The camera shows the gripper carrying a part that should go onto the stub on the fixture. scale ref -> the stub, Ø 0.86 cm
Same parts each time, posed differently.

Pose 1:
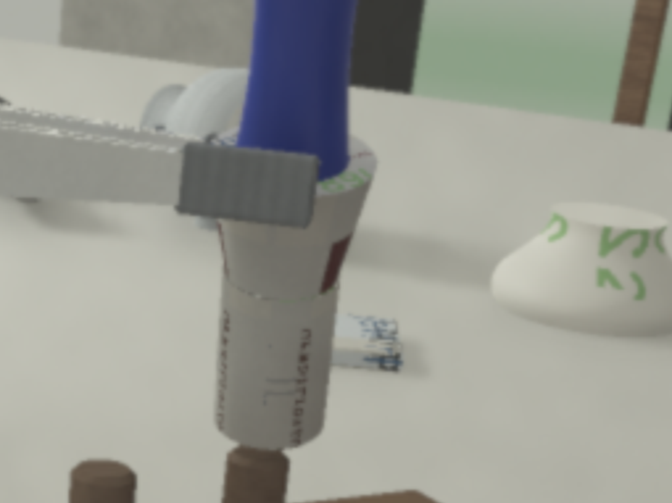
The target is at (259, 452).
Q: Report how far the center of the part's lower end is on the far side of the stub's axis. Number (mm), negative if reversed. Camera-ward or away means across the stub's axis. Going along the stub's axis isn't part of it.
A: +1.1
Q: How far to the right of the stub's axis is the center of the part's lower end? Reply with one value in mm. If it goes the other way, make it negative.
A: +0.7
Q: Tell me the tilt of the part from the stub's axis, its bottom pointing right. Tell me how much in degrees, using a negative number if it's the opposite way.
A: +2

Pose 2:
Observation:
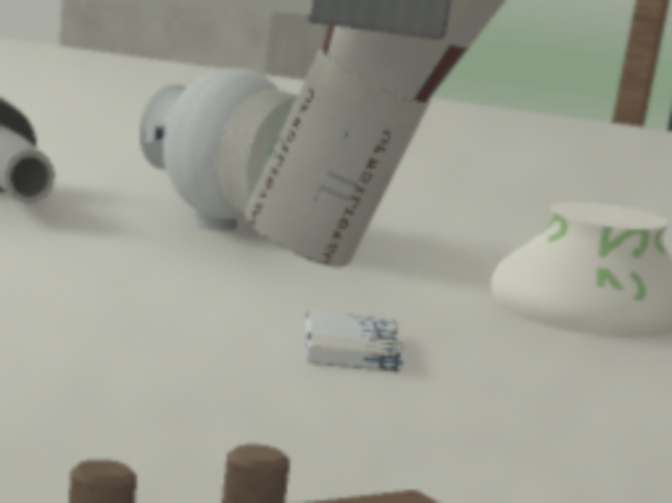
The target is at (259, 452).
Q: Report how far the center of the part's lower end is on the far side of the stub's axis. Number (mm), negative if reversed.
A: +0.4
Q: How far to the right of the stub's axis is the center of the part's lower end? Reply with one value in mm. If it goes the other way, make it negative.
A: +1.5
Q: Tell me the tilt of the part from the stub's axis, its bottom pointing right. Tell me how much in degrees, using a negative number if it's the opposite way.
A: -19

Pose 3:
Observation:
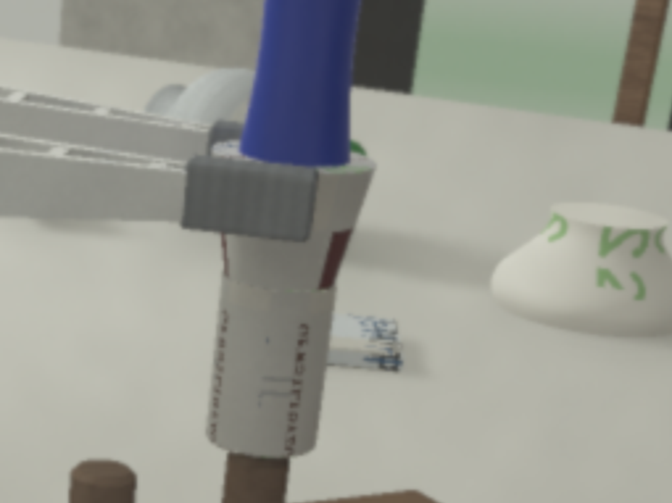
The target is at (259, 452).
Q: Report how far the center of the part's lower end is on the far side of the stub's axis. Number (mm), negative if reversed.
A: 0.0
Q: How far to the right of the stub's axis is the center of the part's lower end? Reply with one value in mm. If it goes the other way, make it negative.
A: 0.0
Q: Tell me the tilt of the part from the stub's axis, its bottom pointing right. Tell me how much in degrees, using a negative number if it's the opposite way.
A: 0

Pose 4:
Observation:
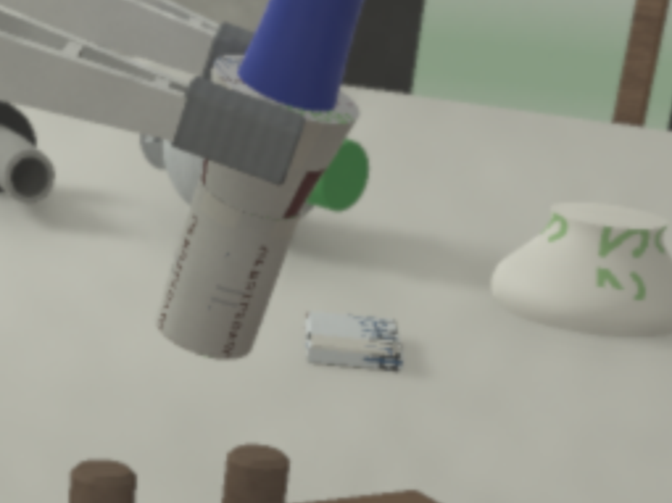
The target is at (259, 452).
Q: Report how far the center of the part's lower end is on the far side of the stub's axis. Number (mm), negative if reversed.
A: +26.6
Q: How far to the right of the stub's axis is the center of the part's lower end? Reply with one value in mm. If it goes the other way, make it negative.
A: -9.4
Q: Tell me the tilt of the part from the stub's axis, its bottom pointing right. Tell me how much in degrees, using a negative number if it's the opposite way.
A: -13

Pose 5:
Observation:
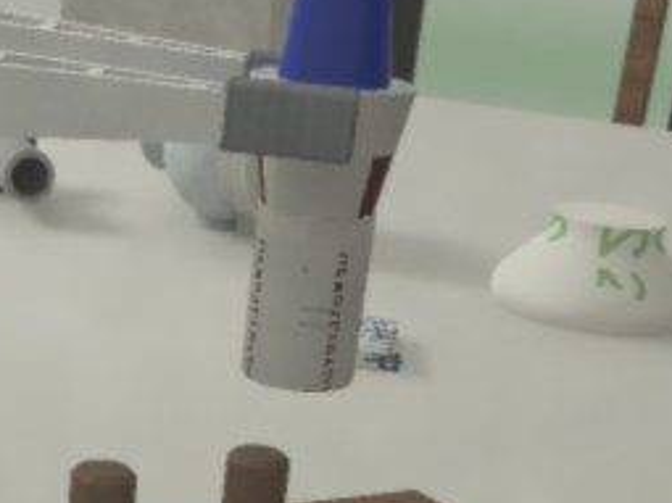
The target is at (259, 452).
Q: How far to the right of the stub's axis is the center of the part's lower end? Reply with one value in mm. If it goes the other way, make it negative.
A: +3.6
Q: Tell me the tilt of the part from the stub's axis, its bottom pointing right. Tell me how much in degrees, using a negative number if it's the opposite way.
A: 0

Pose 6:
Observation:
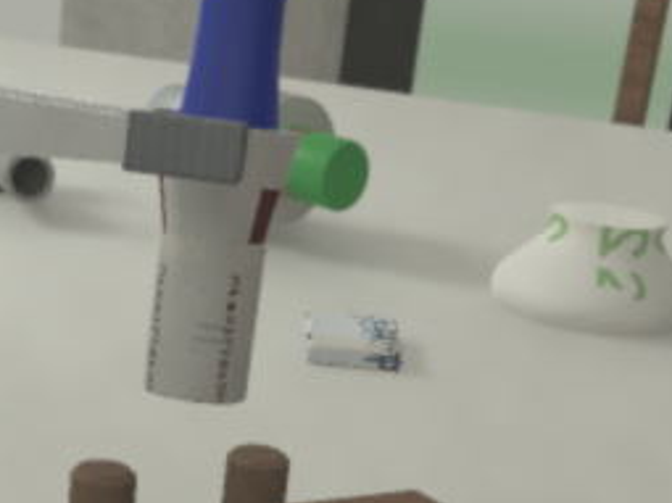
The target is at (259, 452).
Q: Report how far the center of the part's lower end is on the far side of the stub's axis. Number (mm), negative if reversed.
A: +19.9
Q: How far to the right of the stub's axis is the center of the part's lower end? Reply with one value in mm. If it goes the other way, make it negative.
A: -9.7
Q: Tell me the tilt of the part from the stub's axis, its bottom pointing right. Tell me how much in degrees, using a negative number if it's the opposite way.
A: -1

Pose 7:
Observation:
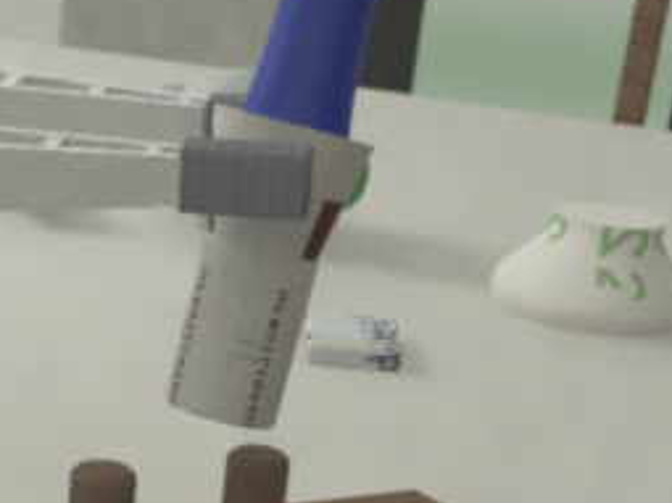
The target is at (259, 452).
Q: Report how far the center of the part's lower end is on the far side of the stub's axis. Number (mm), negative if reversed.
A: -3.5
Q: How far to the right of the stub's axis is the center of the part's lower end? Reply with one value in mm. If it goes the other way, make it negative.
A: -5.7
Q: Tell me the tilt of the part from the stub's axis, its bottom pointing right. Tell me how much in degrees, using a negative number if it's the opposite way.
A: -9

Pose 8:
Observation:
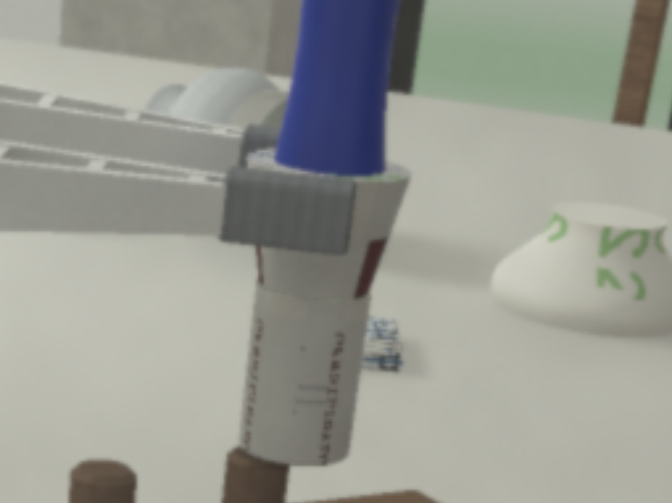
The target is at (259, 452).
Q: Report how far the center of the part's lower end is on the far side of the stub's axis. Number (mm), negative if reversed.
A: -0.2
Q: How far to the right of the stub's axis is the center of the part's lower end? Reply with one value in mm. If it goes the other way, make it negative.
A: +4.4
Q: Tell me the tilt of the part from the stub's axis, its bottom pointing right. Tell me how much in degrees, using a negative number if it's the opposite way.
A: 0
